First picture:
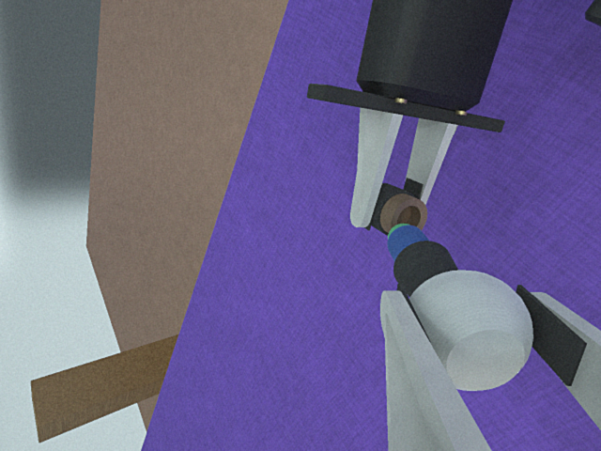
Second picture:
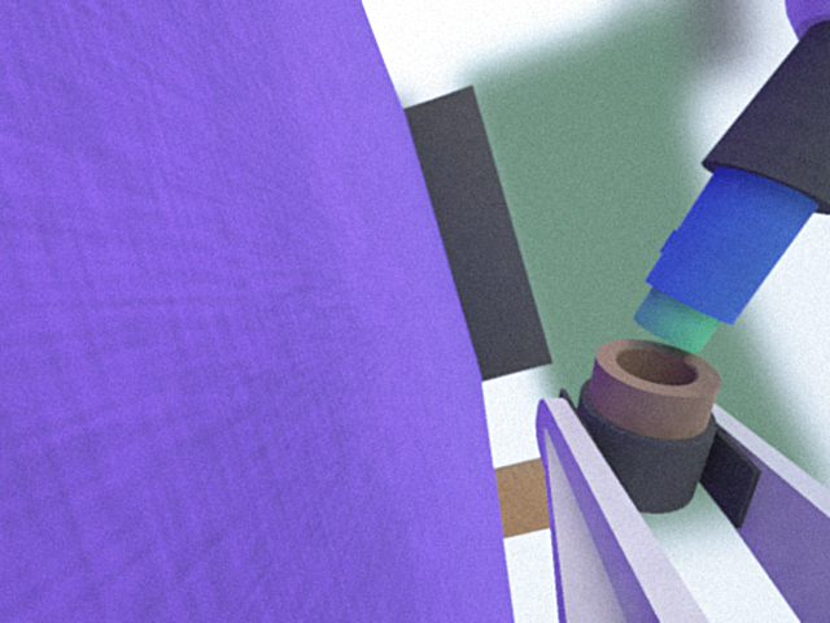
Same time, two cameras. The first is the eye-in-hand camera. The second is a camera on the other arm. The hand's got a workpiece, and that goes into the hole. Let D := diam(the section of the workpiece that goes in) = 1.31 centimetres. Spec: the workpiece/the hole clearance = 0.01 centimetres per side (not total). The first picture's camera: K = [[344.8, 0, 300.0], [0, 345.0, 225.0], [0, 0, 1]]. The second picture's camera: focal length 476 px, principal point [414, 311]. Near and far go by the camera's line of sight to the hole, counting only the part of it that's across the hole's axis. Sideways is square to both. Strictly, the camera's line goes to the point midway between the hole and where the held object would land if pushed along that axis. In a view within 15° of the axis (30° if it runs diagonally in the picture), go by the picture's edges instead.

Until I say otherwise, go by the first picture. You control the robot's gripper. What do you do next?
Tilt the workpiece's tail end 11 degrees up in the image and 20 degrees away from the camera, pivoting on its tip. Move the workpiece 8.2 mm up in the image and 1.5 mm away from the camera. Then guide it straight in.
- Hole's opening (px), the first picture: [409, 219]
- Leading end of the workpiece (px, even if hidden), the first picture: [401, 236]
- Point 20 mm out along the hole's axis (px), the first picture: [440, 235]
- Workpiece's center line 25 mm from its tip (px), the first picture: [418, 260]
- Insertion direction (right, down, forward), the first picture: [-0.37, -0.34, 0.86]
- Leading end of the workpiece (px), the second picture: [664, 335]
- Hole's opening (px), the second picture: [655, 364]
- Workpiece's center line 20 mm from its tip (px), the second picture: [727, 241]
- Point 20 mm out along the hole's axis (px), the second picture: [682, 259]
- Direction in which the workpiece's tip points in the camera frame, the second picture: [-0.40, 0.86, 0.32]
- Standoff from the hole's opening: 2.6 mm
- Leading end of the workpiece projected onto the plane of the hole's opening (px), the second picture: [661, 346]
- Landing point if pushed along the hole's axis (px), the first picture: [398, 234]
